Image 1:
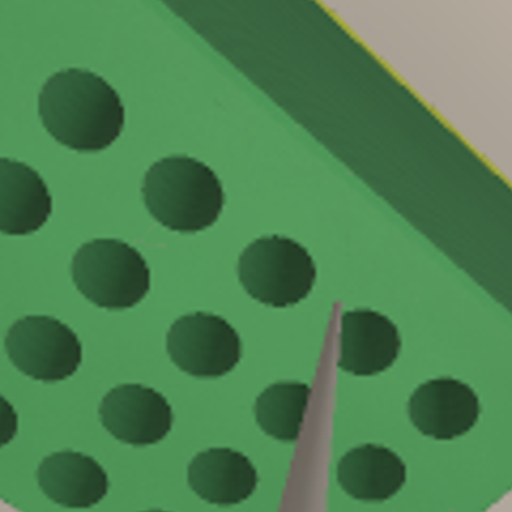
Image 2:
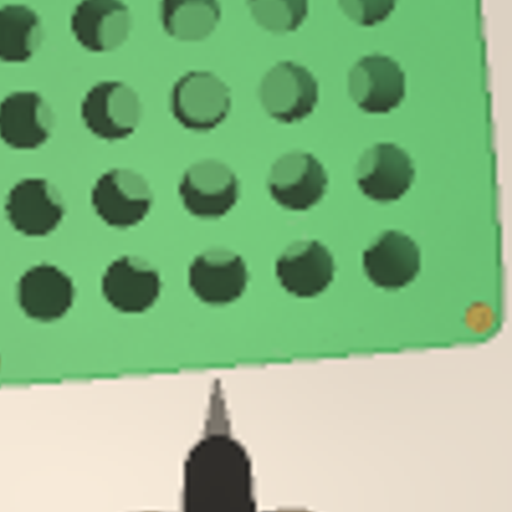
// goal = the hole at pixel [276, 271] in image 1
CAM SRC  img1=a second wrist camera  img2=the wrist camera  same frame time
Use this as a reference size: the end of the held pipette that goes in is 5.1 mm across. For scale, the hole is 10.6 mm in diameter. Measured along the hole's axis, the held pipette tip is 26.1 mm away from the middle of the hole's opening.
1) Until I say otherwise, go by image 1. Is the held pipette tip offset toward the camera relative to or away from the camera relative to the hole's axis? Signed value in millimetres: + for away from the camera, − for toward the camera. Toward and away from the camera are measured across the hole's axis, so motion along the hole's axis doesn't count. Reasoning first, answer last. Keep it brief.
Tip at [338, 304], hole at [276, 271]
Gap along the axis ≈ 26.1 mm
Pushed straight in, it lands at [348, 214]
Its miss has a component of 69.5 px toward the camera
Scale that way ≈ 6.84 px/mm
Offset = 69.5 / 6.84 = 10.2 mm
=> -10.2

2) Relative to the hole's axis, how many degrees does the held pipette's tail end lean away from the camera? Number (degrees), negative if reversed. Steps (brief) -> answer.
If it were straight, the held pipette would be seen about 27° from end-on
It's seen about 29° from end-on
Its tail end leans 29 - 27 = 2° away from the camera, so its tip points toward the camera
=> 2

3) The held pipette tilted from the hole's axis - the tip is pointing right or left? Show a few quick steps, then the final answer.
Tip at [338, 304]
30 mm back along its center line: [312, 450]
If it were straight, that would be at [322, 445]
The difference has a component of 9.1 px left
At about 10.3 px/mm, that's 9.1 / 10.3 = 0.9 mm
Its tail end leans asin(0.9 / 30) = 2° that way, so its tip points right
=> right

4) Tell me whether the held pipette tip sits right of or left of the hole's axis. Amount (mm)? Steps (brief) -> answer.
Tip at [338, 304], hole at [276, 271]
Gap along the axis ≈ 26.1 mm
Pushed straight in, it lands at [348, 214]
Its miss has a component of 61.7 px right
Scale that way ≈ 7.51 px/mm
Offset = 61.7 / 7.51 = 8.2 mm
=> right, 8.2 mm
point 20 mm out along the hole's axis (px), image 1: [262, 342]
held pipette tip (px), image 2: [216, 381]
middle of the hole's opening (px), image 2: [218, 276]
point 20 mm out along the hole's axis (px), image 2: [218, 295]
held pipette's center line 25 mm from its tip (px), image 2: [217, 417]
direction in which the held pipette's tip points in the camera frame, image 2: [0.13, -0.14, 0.98]
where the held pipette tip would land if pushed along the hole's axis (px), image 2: [216, 347]

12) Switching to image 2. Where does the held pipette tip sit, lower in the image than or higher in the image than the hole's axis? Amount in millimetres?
lower, 13.1 mm
